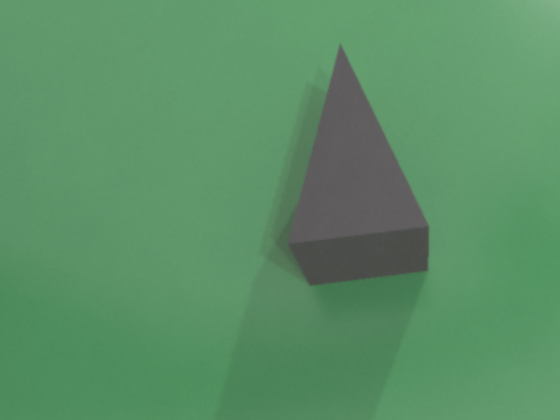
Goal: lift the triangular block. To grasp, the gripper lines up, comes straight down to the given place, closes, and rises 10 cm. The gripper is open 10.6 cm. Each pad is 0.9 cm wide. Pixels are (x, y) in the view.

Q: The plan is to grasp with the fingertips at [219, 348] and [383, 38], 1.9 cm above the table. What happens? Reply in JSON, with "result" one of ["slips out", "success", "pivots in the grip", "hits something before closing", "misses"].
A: {"result": "success"}
